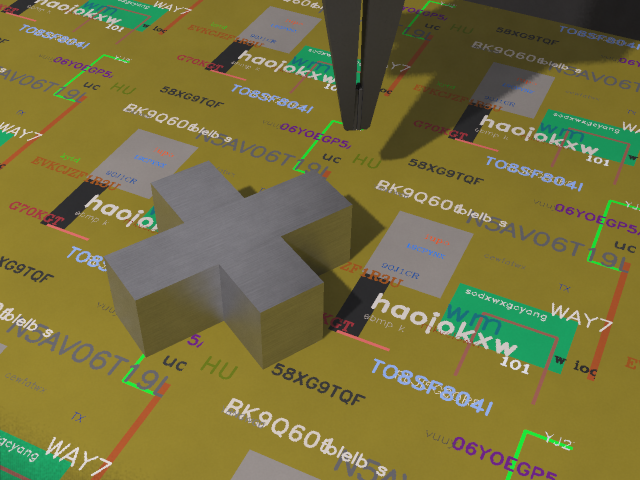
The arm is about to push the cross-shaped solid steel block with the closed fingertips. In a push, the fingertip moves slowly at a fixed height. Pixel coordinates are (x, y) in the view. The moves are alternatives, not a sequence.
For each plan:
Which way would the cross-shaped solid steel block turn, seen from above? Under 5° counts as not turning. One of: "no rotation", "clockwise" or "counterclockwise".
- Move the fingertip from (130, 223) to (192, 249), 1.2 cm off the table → clockwise
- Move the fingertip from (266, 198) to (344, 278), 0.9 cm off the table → clockwise
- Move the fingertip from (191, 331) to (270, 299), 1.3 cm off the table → counterclockwise
